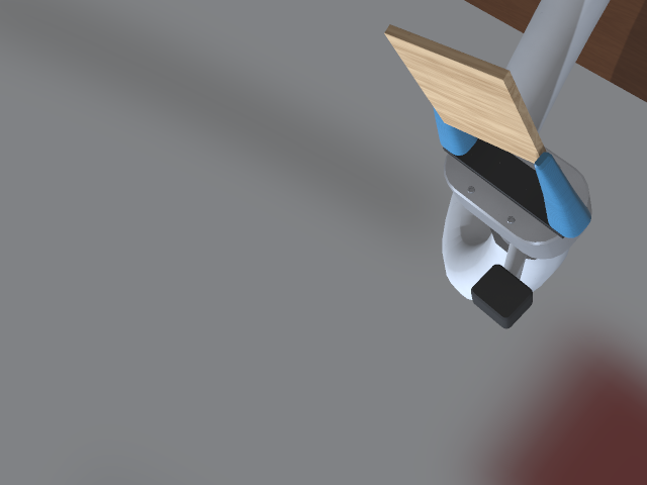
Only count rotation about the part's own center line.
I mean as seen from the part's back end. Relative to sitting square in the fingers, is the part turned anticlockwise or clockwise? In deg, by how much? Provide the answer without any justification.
Clockwise, 9 degrees
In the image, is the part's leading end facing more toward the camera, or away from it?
Toward
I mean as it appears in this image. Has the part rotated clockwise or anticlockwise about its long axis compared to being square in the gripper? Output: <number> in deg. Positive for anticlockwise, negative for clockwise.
+9
